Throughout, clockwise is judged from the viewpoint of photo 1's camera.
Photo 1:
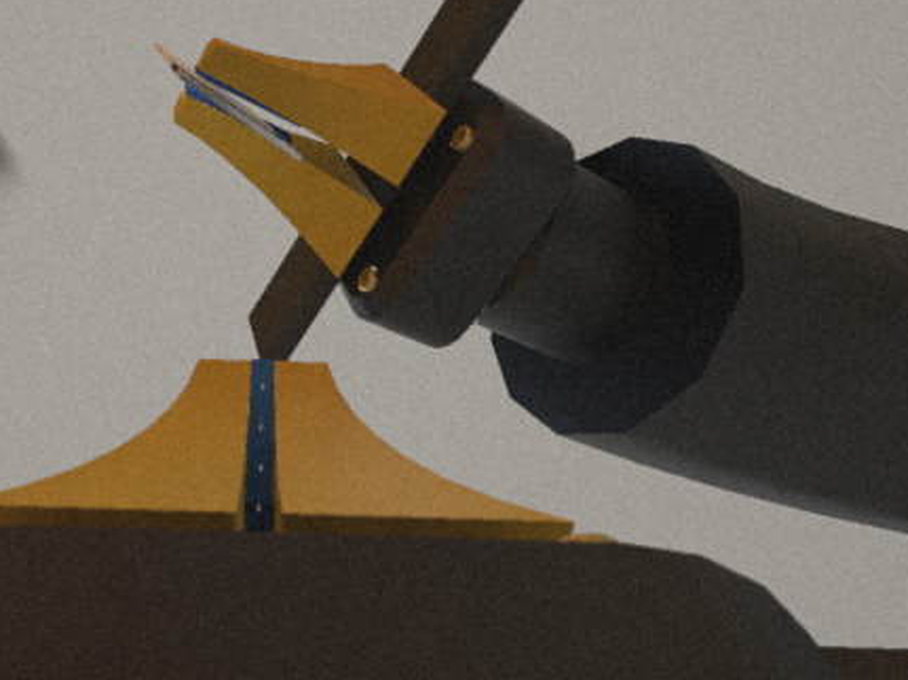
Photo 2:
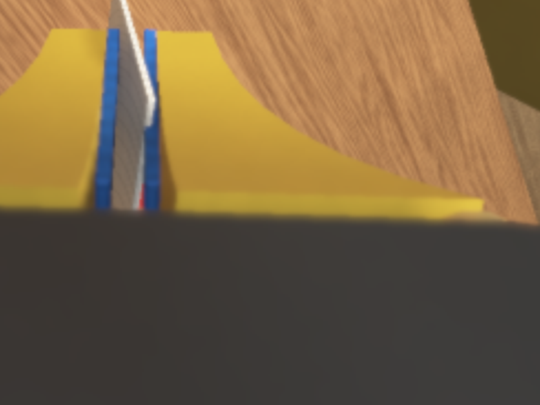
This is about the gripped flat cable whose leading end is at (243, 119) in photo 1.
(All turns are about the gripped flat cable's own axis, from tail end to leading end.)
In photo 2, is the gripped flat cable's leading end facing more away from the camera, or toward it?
away
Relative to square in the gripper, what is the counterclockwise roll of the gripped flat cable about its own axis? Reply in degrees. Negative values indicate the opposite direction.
-9
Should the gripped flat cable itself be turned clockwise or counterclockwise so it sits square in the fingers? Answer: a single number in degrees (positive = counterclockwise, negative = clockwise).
9
